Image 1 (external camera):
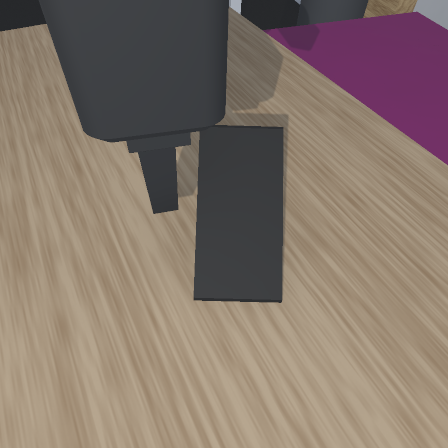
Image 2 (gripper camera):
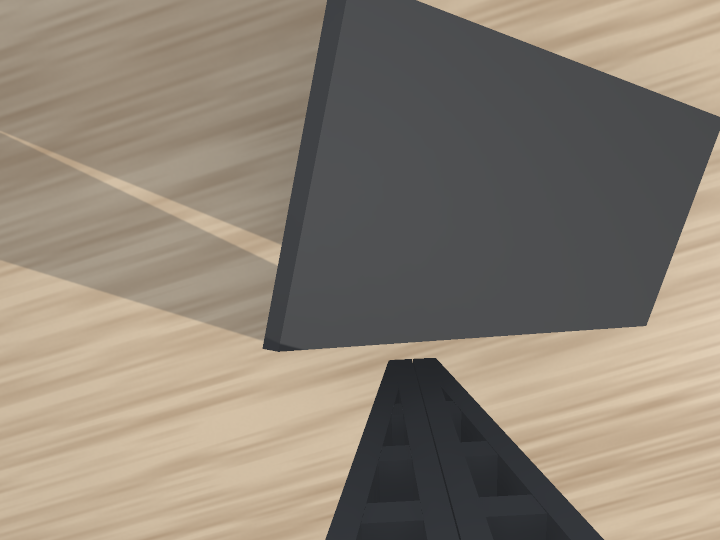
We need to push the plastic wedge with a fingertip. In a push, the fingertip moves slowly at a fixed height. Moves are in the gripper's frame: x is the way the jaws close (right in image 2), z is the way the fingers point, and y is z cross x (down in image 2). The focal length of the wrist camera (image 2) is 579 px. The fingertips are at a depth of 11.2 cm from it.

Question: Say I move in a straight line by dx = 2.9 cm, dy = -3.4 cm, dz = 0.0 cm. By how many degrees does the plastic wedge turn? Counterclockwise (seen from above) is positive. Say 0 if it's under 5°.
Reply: 35

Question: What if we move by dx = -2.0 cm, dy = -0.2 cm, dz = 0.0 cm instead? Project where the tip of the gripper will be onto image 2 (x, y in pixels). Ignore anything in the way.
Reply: [311, 385]

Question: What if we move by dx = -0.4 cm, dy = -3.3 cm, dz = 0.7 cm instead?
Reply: [385, 216]
